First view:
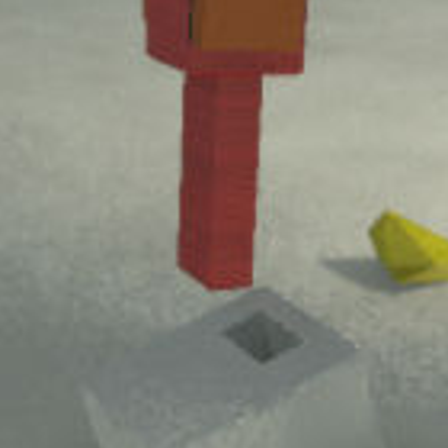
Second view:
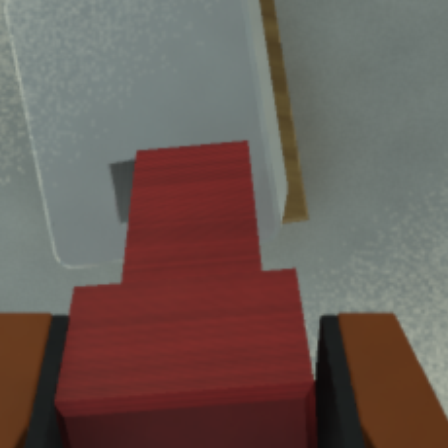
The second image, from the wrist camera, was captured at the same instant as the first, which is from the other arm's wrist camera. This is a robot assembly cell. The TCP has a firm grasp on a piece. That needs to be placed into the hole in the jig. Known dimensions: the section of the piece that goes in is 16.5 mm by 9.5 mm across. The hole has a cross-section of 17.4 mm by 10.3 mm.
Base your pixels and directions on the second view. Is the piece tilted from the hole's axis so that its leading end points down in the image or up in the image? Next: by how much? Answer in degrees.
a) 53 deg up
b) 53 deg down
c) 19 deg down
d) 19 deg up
d
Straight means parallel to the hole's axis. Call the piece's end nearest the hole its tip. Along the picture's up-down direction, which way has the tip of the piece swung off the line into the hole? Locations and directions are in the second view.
Upward
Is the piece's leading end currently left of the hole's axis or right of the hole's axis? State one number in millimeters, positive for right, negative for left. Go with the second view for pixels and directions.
6.7
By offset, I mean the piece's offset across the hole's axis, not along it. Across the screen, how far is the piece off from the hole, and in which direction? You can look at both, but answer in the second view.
6.7 mm to the right
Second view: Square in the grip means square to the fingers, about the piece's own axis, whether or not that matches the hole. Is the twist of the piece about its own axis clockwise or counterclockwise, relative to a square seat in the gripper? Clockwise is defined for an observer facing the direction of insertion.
counterclockwise
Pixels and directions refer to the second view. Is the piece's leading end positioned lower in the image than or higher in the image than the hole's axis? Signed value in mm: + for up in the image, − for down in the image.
4.9
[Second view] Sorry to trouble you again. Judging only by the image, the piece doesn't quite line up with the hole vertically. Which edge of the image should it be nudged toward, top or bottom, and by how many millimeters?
Bottom, 4.9 mm
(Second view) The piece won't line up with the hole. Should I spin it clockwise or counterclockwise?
Spin it 5° counterclockwise.
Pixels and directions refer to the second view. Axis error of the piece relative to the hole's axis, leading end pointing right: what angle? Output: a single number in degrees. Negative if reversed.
-7
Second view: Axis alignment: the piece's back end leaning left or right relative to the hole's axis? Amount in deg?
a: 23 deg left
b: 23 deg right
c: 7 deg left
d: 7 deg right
d
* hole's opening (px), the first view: (261, 335)
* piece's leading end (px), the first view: (214, 278)
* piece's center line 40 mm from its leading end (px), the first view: (222, 81)
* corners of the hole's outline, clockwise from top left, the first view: (219, 331), (260, 309), (304, 340), (262, 363)
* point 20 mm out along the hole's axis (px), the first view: (239, 253)
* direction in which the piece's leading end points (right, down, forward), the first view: [-0.08, 0.94, 0.32]
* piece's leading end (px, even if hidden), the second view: (195, 171)
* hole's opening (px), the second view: (165, 187)
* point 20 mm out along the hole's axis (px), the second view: (142, 211)
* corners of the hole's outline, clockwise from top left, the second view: (109, 164), (211, 148), (221, 209), (120, 224)
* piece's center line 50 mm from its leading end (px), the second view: (195, 403)
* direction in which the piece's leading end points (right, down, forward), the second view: [0.00, -0.52, 0.85]
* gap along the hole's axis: 12.9 mm
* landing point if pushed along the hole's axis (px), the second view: (205, 158)
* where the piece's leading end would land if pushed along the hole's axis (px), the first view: (228, 330)
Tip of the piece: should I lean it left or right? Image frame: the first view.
Right.
